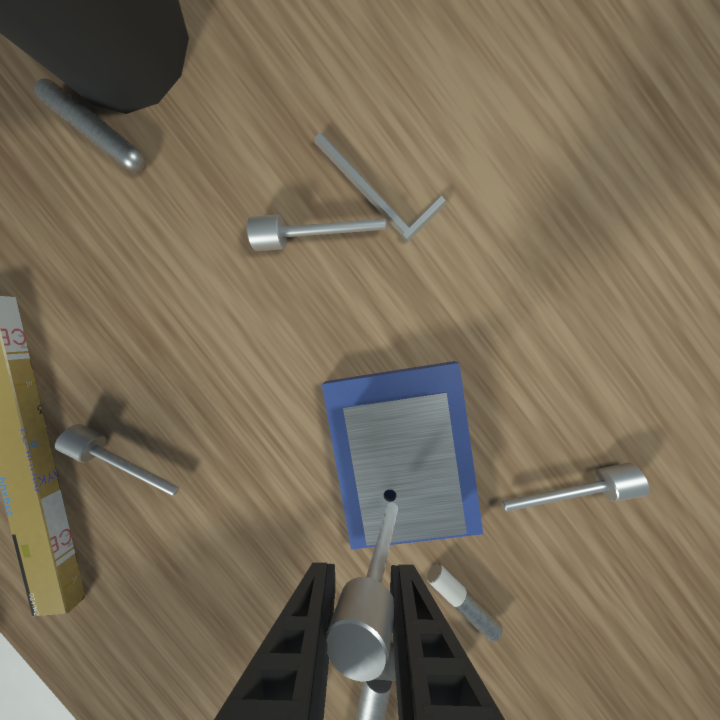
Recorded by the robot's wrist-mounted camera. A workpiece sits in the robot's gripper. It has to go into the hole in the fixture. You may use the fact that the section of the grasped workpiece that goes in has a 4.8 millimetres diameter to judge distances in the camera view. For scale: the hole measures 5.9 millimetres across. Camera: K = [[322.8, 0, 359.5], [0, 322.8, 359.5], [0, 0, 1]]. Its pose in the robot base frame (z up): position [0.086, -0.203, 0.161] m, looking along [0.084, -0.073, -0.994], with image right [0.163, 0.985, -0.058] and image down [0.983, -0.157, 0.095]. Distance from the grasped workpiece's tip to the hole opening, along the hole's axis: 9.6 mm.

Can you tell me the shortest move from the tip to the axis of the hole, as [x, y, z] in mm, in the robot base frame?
[-0.1, -0.7, 0.0]
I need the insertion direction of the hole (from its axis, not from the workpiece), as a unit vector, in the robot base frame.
[0.00, 0.00, -1.00]
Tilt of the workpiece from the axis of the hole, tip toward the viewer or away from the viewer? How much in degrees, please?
0.9° away
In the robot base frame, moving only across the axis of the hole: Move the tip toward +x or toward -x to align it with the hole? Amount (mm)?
0.1 mm -x
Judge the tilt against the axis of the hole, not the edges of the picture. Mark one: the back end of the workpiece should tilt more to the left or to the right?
right
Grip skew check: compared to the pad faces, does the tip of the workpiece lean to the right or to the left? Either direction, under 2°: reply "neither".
Right
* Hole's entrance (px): (390, 495)
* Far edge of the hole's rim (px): (390, 501)
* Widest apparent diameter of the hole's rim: 13 px
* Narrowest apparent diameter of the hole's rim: 12 px
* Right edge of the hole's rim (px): (396, 495)
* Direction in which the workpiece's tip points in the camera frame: [0.23, -0.09, 0.97]
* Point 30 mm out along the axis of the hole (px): (392, 538)
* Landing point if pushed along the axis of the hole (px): (391, 495)
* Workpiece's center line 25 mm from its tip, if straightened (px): (395, 547)
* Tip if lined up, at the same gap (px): (390, 507)
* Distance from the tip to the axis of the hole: 0.7 mm
